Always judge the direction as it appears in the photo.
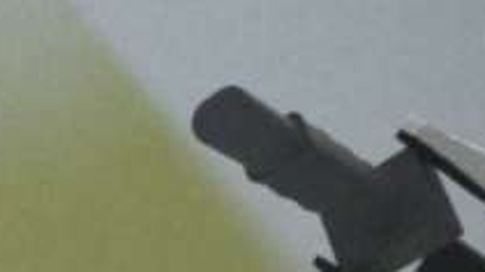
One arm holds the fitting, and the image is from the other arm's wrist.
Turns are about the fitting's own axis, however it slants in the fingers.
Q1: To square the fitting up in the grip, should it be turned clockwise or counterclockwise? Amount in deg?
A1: 29° counterclockwise
